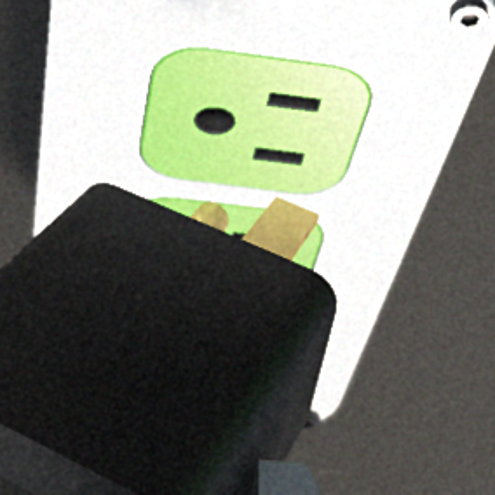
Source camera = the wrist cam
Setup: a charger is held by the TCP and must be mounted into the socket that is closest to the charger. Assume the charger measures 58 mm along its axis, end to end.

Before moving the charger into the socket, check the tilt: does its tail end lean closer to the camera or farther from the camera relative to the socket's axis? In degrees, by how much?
20 degrees closer
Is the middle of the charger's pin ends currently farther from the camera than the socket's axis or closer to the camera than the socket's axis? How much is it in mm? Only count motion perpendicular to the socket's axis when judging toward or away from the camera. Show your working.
Tip at (254, 231), socket at (252, 125)
Gap along the axis ≈ 23.6 mm
Pushed straight in, it lands at (257, 100)
Its miss has a component of 25.4 px closer to the camera
Scale that way ≈ 4.45 px/mm
Offset = 25.4 / 4.45 = 5.7 mm
So: 5.7 mm closer
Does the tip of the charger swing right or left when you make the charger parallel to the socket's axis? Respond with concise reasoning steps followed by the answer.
Tip at (254, 231)
30 mm back along its center line: (145, 369)
If it were straight, that would be at (247, 448)
The difference has a component of 103.0 px left
At about 8.82 px/mm, that's 103.0 / 8.82 = 11.7 mm
Its tail end leans asin(11.7 / 30) = 23° that way, so its tip points right
So: left
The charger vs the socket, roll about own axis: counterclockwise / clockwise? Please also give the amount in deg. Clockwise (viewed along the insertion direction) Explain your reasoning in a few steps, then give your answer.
Across its tip, its midline runs from (199, 208) to (309, 255)
Matched to the socket, that would run from (200, 206) to (309, 258)
So it's rolled about 3° counterclockwise
So: 3 degrees counterclockwise
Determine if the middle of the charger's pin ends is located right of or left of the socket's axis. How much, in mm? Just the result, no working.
0.6 mm right
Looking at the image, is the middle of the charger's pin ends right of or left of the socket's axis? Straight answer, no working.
right
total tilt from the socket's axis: 30 degrees
